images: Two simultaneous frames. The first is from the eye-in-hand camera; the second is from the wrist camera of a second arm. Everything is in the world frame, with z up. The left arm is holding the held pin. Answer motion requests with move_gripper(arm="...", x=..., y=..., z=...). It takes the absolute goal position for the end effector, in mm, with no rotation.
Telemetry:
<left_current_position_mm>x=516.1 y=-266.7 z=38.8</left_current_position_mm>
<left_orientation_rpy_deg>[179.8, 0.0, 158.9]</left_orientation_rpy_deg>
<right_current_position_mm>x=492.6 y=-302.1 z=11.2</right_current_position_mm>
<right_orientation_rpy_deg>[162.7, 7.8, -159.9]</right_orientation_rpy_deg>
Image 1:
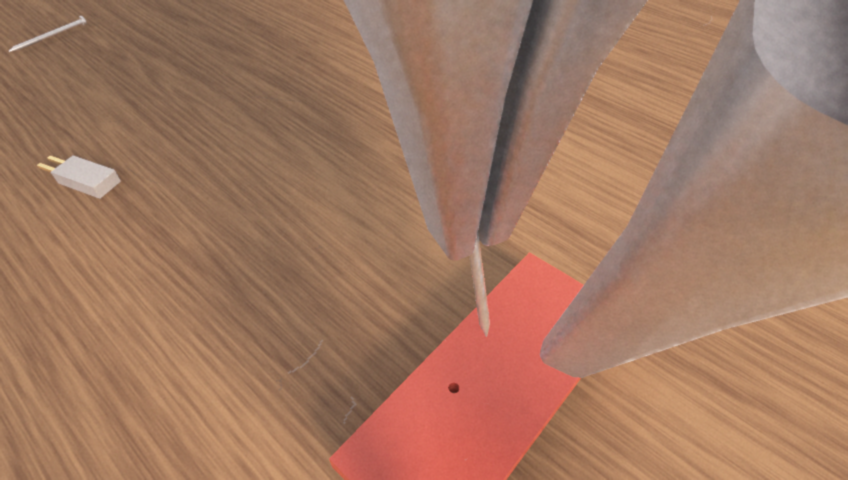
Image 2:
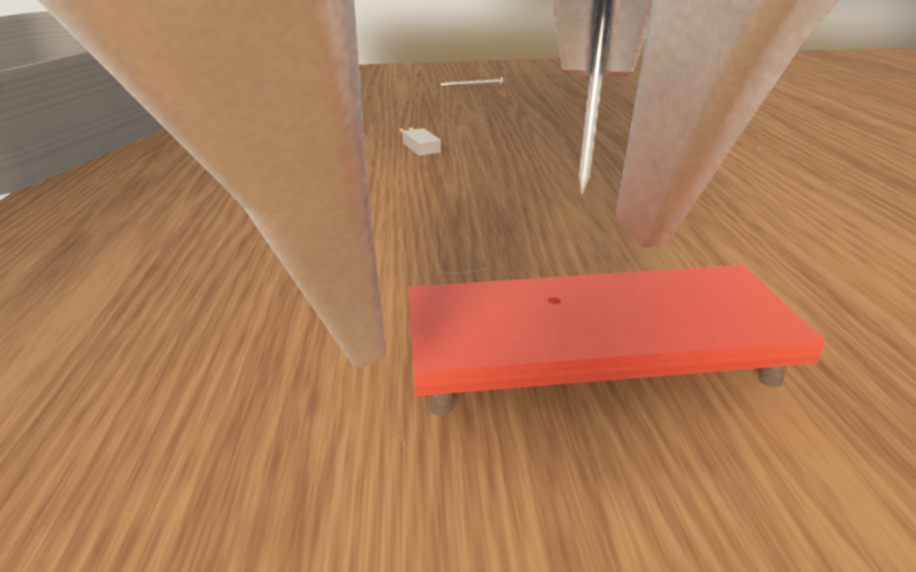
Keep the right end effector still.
move_gripper(arm="right", x=492.6, y=-302.1, z=11.2)
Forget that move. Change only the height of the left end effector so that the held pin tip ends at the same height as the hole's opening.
move_gripper(arm="left", x=516.1, y=-266.7, z=9.9)
